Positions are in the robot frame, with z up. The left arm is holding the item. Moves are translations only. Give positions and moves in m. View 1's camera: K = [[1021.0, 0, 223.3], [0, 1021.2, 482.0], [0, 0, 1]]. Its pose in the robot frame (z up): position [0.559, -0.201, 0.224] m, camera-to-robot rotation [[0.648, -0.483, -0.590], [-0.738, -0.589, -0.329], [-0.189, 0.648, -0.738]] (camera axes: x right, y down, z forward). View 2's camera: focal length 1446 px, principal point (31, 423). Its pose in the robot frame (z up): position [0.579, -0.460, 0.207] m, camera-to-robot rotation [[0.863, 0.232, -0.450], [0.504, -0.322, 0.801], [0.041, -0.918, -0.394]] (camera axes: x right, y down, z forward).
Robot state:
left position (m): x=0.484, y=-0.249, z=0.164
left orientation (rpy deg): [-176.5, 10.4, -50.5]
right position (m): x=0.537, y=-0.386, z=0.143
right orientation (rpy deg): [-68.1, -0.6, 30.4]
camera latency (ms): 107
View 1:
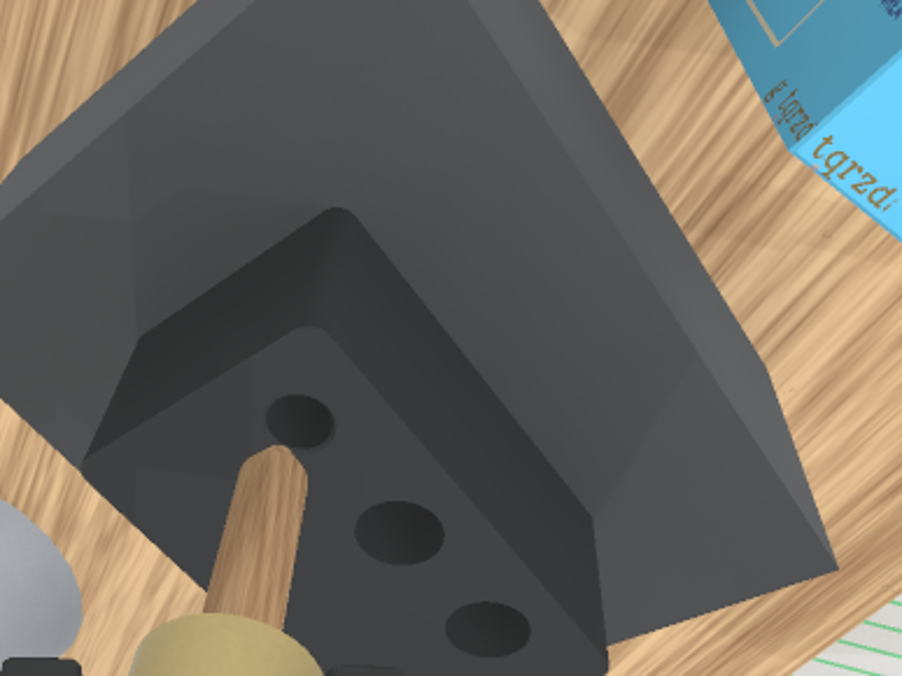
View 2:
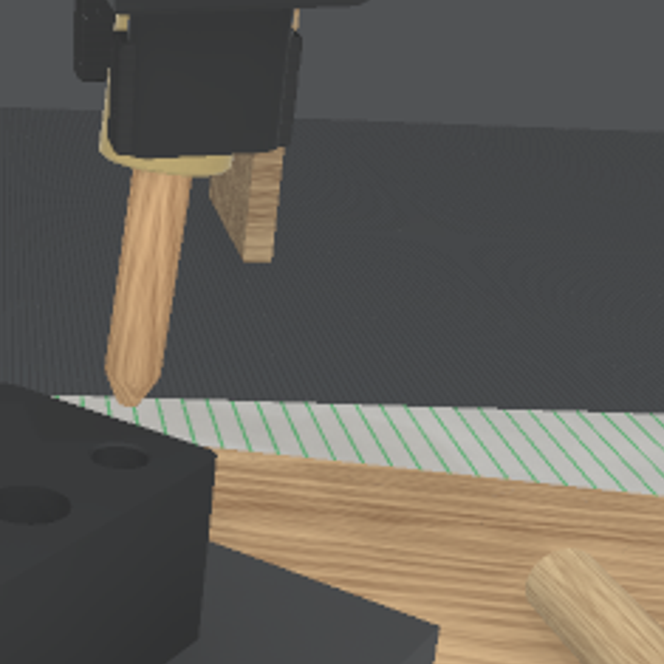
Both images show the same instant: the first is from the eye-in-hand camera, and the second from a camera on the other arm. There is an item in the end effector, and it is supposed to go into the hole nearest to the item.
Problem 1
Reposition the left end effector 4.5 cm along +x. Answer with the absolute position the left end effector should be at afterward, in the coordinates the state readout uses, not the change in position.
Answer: x=0.529, y=-0.249, z=0.164

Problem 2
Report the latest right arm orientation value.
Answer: [-68.1, -0.6, 30.4]
